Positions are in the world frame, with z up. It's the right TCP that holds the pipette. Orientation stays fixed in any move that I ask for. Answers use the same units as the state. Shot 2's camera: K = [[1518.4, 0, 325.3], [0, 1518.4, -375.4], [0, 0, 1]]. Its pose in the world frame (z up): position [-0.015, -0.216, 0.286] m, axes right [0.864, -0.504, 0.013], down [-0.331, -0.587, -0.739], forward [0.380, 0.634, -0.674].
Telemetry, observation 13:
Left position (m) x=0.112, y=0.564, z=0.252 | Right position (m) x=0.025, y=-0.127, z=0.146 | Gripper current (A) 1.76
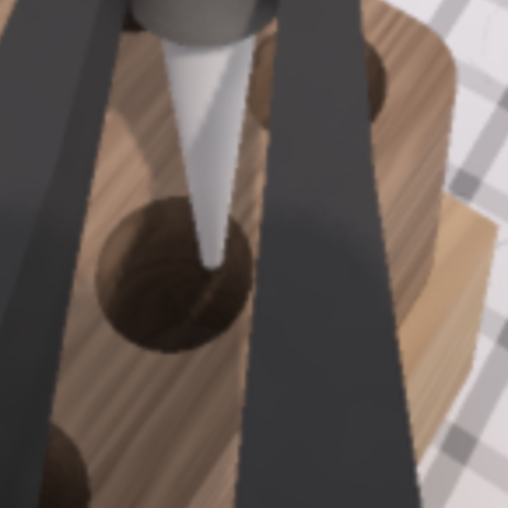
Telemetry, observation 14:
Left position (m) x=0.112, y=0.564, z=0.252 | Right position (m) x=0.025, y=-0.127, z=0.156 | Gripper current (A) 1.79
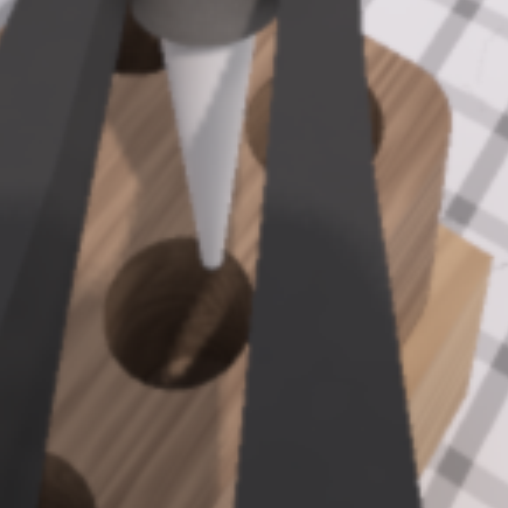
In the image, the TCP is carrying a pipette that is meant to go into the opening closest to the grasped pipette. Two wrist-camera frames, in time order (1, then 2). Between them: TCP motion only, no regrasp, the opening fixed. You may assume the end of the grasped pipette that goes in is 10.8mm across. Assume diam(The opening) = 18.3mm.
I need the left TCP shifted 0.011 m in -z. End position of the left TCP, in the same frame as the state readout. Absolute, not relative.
x=0.112, y=0.564, z=0.241
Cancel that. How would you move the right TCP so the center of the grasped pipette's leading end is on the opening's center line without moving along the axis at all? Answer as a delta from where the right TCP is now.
x=-0.004, y=0.002, z=0.000
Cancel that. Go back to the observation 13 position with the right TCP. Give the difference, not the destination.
x=0.000, y=0.000, z=-0.010
